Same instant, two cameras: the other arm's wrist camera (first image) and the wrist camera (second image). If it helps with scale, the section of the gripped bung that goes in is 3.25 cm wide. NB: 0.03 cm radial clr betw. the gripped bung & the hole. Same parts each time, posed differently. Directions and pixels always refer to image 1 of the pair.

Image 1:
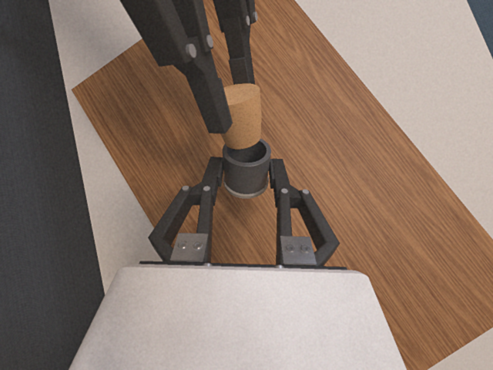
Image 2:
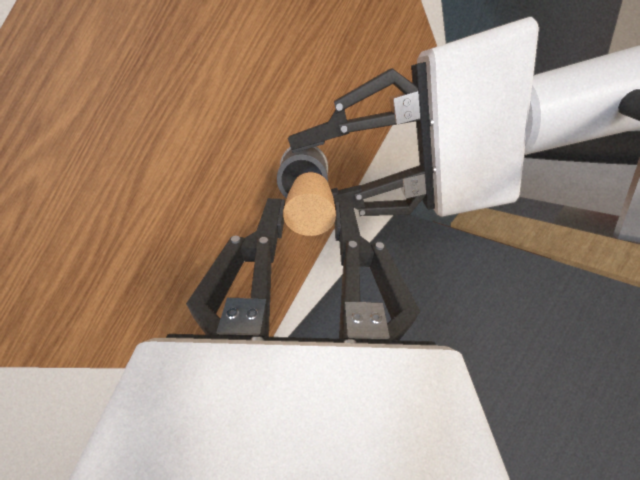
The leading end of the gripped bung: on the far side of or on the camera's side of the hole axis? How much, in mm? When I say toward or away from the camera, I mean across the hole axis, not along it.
Camera's side, 6 mm

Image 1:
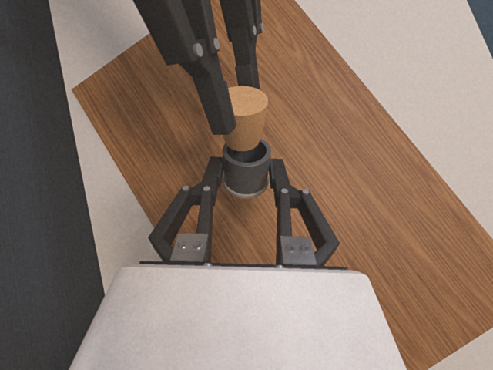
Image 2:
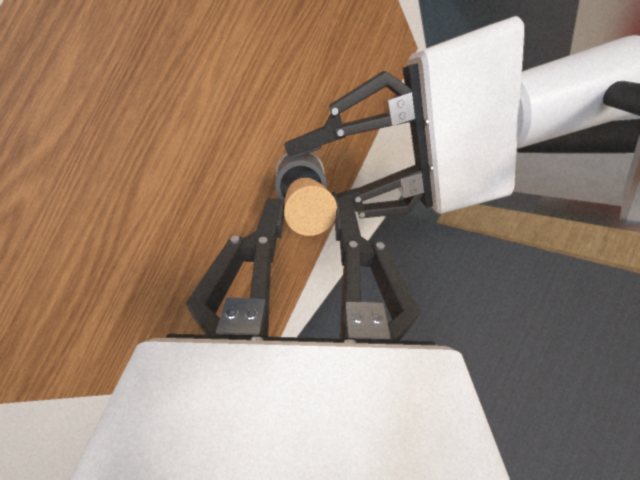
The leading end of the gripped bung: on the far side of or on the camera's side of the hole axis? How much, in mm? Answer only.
Camera's side, 1 mm

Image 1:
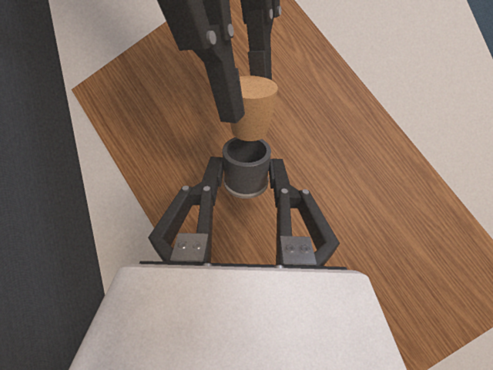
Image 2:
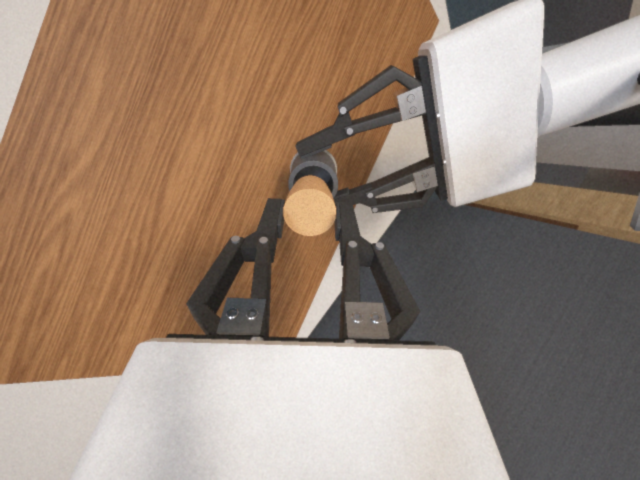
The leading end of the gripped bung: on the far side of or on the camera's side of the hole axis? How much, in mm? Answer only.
Far side, 1 mm

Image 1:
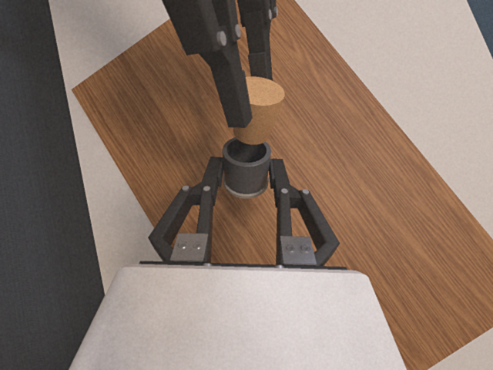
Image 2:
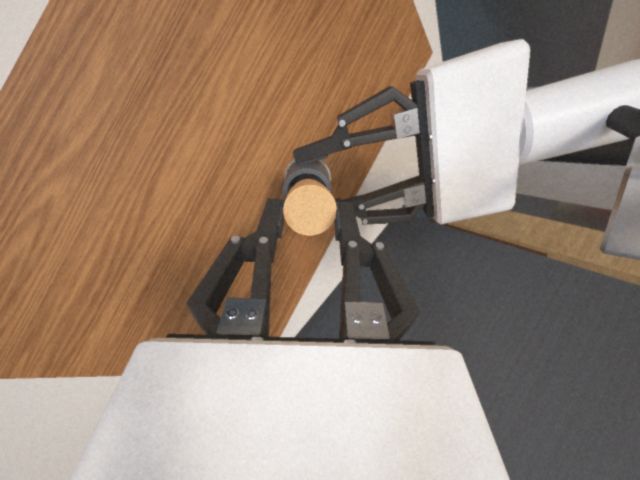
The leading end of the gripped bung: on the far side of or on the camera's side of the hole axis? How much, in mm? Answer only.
Camera's side, 2 mm

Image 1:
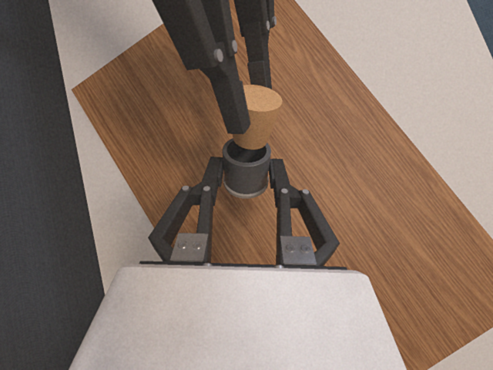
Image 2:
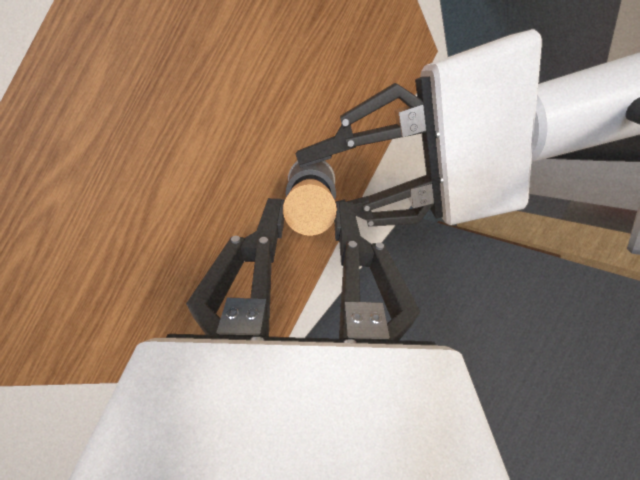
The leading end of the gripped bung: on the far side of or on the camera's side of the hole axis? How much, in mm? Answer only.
Camera's side, 1 mm

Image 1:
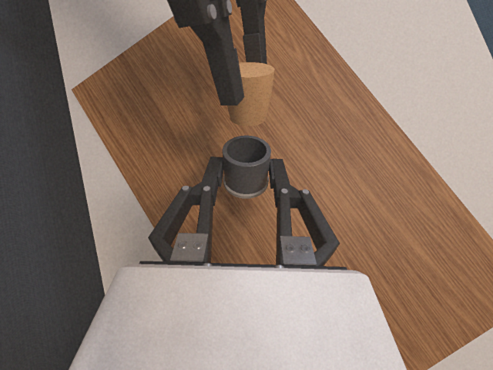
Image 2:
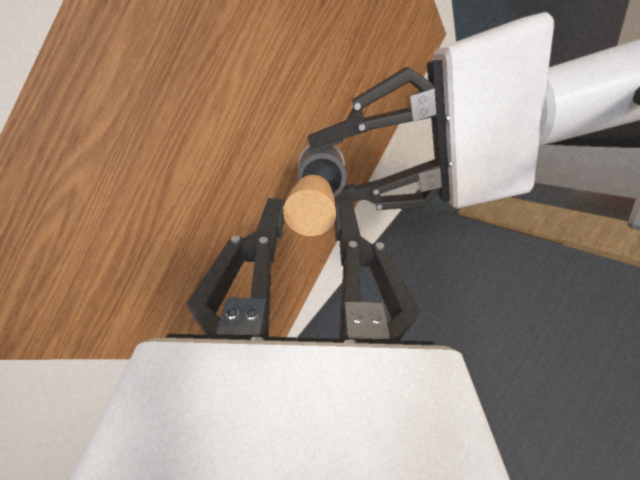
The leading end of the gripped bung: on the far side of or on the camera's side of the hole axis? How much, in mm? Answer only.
Far side, 7 mm
